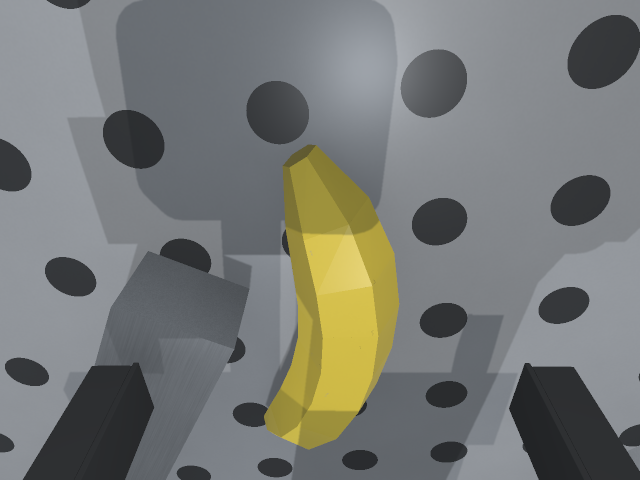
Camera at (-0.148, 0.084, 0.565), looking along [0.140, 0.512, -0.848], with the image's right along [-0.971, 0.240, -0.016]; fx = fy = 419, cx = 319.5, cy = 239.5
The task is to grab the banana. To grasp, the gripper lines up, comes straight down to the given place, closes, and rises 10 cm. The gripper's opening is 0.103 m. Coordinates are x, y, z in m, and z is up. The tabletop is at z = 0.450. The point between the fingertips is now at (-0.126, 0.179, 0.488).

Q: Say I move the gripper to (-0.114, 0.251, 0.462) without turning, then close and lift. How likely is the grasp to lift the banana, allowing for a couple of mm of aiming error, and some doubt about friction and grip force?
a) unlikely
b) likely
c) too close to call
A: a

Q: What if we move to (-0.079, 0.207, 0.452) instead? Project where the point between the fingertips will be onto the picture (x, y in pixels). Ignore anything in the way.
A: (230, 377)

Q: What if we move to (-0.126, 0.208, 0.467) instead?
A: (348, 390)

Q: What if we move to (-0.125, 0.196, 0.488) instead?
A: (338, 424)
